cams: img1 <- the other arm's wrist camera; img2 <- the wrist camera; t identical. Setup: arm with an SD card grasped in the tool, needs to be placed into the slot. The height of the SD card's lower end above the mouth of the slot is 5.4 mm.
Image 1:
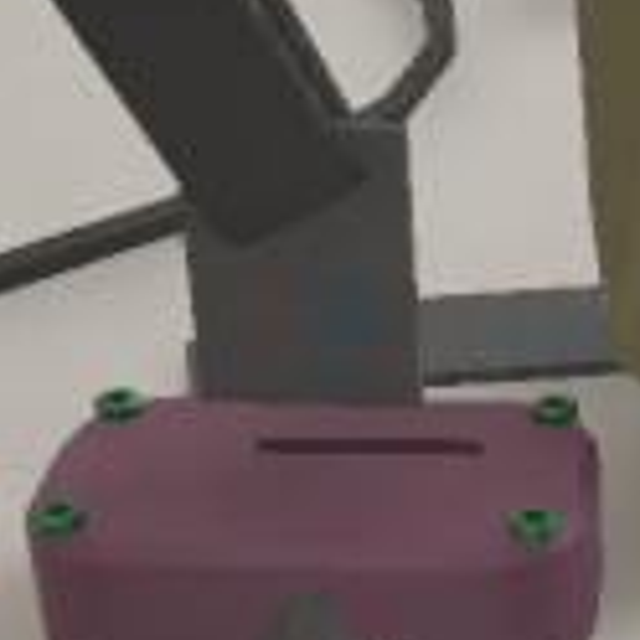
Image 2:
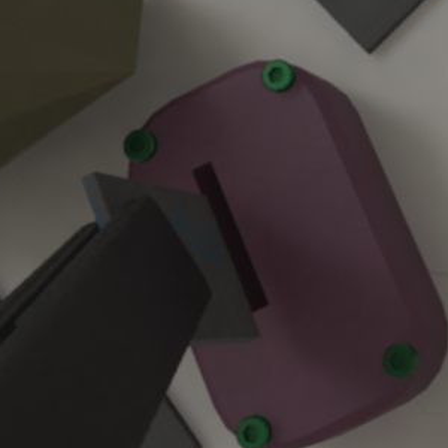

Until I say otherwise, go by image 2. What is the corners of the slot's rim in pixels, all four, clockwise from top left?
[191, 170], [210, 160], [269, 304], [249, 314]
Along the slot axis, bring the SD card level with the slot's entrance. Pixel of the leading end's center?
[242, 268]
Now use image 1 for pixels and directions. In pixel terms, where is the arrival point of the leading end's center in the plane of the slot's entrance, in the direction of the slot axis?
[317, 445]
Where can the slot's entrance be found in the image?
[367, 446]
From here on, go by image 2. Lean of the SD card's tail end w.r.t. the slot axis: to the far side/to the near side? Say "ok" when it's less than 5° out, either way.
ok
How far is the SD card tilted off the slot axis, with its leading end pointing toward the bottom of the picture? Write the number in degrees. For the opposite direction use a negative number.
1
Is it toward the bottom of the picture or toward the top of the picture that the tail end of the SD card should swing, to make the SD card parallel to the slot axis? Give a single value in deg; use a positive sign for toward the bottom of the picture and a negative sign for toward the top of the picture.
1
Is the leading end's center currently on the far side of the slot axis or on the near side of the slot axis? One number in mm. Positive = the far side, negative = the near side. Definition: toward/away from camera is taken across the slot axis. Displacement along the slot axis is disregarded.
-3
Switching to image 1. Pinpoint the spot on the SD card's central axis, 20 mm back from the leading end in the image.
[298, 232]
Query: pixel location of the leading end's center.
[312, 401]
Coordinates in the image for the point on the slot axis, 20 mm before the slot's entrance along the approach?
[352, 280]
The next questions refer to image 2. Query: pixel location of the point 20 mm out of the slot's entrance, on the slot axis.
[169, 230]
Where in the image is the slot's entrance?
[229, 236]
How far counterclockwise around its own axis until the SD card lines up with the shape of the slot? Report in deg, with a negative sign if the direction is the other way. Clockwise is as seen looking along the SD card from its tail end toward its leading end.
0
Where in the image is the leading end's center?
[227, 268]
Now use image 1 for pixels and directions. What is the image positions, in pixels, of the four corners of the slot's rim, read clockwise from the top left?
[256, 437], [483, 440], [480, 455], [250, 452]
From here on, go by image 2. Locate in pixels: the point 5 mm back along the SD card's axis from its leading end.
[213, 266]
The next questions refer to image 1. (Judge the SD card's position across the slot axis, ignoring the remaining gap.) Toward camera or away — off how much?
1 mm away from the camera.
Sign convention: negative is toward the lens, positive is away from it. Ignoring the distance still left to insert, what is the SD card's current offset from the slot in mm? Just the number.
1
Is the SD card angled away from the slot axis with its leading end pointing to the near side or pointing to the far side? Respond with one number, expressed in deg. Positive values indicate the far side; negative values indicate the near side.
0
